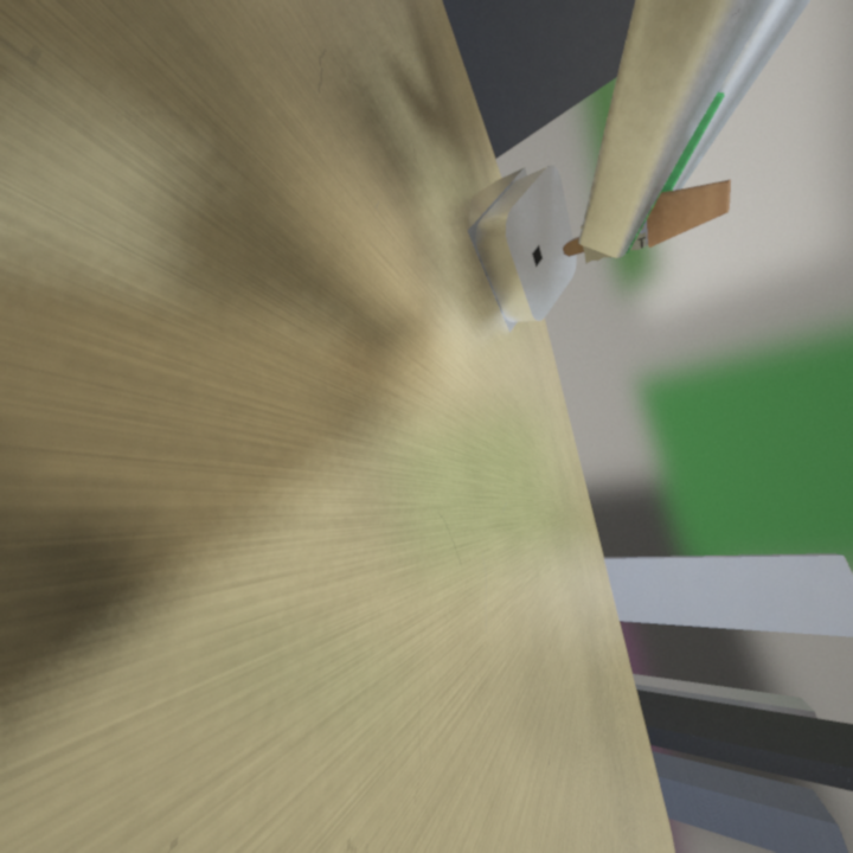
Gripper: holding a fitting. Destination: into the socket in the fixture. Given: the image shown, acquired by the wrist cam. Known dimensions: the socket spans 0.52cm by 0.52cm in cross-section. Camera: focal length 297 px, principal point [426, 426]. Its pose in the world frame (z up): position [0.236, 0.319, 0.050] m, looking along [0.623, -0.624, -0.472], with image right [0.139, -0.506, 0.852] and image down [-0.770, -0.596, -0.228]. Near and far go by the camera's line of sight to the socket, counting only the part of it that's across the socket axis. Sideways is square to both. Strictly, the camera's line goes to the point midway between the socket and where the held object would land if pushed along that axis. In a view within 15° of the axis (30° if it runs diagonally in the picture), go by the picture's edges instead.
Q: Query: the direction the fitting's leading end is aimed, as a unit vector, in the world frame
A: [0.56, -0.11, -0.82]
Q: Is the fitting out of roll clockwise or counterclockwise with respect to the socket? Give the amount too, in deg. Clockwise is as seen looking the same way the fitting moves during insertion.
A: Can't tell exactly from this view: somewhere between 45° clockwise and 8° clockwise. A closer look or another angle would help.
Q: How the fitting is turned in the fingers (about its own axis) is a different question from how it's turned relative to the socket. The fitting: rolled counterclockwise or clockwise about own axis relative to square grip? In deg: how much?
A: Unclear from this view: somewhere between 20° clockwise and 17° counterclockwise. I'd look again from closer, or from another side.
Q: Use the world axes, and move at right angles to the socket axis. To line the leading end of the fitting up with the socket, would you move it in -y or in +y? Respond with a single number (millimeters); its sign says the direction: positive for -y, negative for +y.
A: 0.8
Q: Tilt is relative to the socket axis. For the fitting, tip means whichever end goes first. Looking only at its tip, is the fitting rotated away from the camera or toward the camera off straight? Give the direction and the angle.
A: Away from the camera, 4°
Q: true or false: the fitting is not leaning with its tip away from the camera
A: false
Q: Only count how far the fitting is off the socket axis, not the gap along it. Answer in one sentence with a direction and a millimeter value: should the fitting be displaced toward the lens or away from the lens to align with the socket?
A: It should be displaced 1.6 mm away from the lens.
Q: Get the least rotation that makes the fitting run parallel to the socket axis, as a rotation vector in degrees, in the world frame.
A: [5, 1, 3]
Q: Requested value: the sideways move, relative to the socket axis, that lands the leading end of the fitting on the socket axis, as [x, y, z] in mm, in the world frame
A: [1.1, -0.8, 0.7]
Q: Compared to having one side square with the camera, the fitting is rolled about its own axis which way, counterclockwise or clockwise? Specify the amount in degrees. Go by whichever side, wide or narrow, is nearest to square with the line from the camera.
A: Can't tell exactly from this view: probably between 14° clockwise and 23° counterclockwise. I'd look again from closer, or from another side.
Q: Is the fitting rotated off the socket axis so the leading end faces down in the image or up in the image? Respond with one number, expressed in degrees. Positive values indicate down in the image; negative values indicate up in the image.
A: 5
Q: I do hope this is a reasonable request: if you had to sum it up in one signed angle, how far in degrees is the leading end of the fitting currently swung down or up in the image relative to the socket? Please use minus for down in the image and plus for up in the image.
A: -5°
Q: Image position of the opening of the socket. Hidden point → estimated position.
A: [537, 256]
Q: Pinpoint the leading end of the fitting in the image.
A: [564, 249]
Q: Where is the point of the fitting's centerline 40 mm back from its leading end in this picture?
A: [720, 199]
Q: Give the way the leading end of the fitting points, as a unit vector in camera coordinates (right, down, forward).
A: [-0.57, -0.17, 0.81]
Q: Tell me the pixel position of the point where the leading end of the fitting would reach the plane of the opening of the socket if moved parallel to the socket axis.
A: [535, 256]
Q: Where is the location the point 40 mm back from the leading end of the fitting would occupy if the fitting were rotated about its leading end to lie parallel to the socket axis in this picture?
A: [721, 215]
